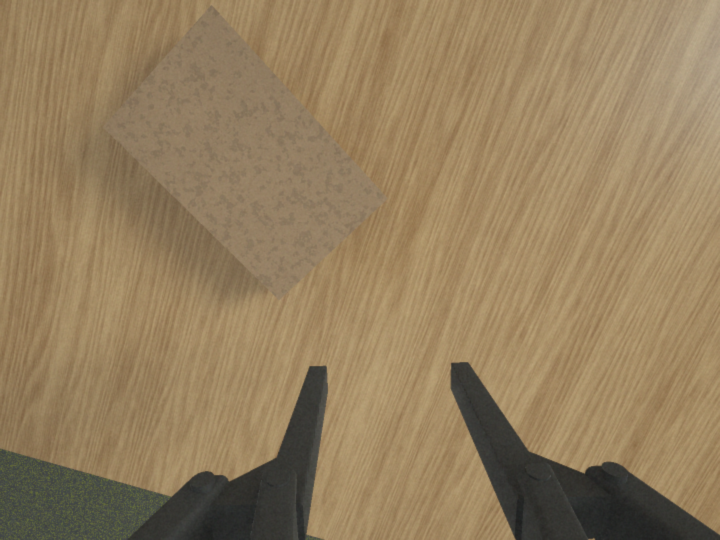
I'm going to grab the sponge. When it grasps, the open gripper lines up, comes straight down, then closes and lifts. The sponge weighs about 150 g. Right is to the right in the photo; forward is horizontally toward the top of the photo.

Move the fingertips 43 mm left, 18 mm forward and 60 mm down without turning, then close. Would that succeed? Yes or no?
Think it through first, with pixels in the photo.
Open fingertips: (243, 282) and (331, 279)
Their height above the table: 21 mm
Way in: clear.
The fingers overlap it by 7 mm from their tips.
They meet a corner or a slope.
That's too steep for friction to hold.
Answer: No

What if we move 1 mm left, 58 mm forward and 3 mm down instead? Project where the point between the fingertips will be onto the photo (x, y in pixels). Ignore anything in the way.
(388, 201)

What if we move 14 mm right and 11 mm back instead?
(431, 406)

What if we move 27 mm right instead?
(468, 377)

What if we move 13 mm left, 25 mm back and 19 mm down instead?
(350, 414)

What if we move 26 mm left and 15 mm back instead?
(313, 419)

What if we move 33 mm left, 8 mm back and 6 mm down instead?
(294, 389)
